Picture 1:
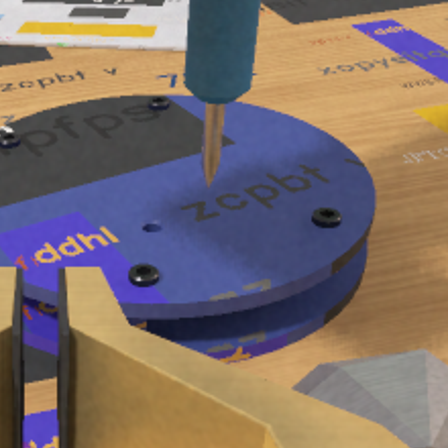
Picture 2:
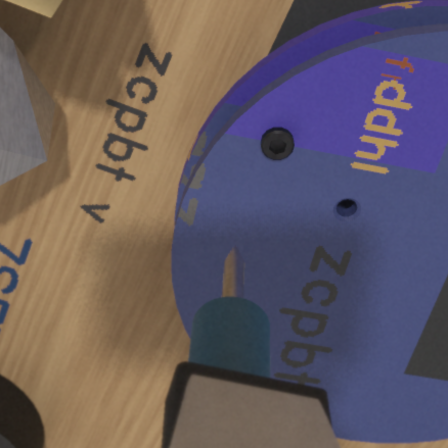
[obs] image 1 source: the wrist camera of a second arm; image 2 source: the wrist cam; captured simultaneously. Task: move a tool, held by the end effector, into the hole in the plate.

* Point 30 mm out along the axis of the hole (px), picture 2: (373, 322)
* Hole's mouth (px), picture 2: (347, 209)
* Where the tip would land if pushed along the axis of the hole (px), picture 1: (203, 278)
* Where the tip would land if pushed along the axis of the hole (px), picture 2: (234, 183)
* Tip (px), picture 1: (208, 187)
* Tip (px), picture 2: (235, 245)
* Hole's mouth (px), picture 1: (152, 225)
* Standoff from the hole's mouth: 19 mm
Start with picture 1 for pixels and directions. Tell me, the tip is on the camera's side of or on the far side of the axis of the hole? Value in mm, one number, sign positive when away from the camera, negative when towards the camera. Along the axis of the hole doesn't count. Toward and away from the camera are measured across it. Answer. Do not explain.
-18
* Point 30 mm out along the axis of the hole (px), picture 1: (153, 81)
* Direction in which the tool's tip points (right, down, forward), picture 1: [0.03, 0.82, 0.58]
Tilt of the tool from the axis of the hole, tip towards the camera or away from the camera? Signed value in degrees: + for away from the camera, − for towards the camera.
1
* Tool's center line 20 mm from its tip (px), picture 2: (230, 334)
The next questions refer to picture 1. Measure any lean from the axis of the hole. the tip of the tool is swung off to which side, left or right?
left
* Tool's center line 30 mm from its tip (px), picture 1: (223, 11)
